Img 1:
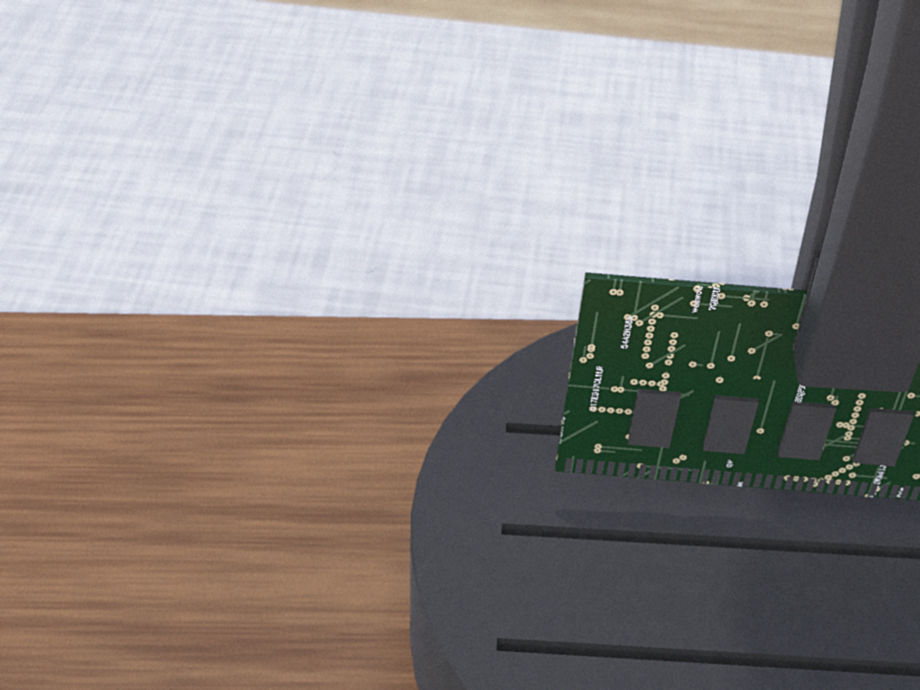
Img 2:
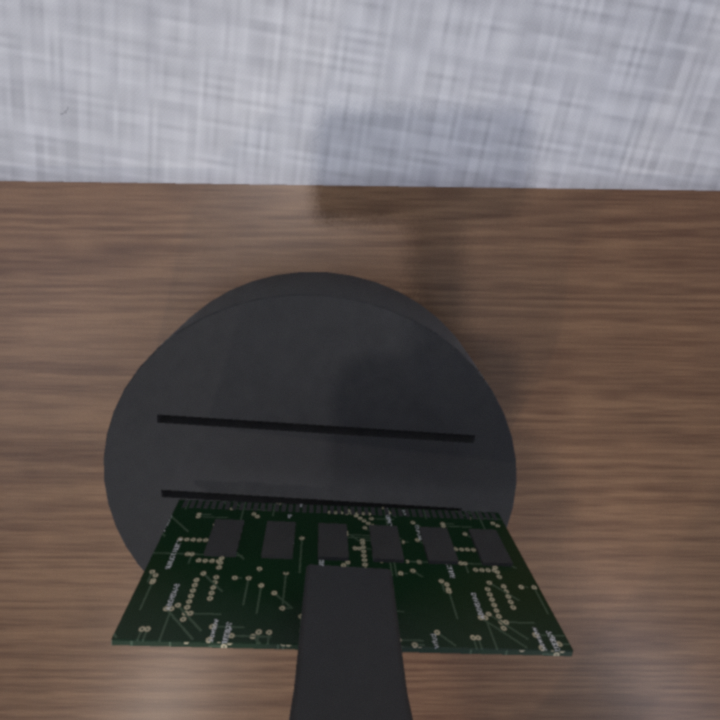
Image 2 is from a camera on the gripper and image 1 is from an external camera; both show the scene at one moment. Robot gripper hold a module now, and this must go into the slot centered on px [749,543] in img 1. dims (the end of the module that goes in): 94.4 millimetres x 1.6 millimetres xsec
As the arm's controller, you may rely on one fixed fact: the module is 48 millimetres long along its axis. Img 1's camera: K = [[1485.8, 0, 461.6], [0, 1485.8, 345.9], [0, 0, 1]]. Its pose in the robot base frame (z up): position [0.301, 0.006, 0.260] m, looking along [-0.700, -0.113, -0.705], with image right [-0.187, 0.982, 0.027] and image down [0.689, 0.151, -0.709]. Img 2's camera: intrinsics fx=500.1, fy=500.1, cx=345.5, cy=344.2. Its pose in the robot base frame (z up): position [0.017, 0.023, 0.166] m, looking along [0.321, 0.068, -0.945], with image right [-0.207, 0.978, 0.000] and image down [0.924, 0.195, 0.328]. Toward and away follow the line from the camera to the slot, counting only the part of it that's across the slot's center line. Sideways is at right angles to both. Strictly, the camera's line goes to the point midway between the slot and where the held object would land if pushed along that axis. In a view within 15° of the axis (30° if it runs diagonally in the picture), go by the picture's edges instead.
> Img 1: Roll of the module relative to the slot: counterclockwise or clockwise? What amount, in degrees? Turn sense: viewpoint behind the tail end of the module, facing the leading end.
0°

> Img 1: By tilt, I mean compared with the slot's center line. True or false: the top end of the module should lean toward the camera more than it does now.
True

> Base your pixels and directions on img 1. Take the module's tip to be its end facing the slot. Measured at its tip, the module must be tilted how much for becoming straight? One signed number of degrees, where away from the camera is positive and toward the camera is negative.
+3°

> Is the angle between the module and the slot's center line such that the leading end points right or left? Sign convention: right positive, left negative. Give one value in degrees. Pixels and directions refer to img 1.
-1

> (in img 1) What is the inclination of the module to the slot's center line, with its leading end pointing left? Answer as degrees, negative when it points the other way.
1

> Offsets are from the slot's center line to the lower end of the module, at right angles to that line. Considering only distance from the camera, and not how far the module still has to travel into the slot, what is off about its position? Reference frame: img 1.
It is too far from the camera

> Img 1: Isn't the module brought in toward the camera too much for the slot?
No
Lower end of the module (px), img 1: (801, 489)
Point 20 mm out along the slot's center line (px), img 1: (766, 476)
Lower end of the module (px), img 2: (341, 508)
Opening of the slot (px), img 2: (312, 502)
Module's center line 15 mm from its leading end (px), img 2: (343, 541)
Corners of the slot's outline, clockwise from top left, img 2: (165, 489), (458, 507), (456, 515), (165, 497)
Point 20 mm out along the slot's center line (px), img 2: (307, 547)
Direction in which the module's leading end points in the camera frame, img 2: [-0.04, -0.28, 0.96]
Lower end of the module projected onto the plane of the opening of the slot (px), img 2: (341, 488)
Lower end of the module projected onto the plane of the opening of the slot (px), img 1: (791, 521)

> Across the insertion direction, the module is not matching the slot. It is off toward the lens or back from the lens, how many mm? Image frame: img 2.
Toward the lens, 6 mm.

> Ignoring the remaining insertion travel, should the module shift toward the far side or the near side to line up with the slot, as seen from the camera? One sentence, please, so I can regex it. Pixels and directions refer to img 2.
It should shift toward the far side.

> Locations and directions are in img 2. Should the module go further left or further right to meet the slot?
left

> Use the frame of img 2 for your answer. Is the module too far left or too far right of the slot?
right
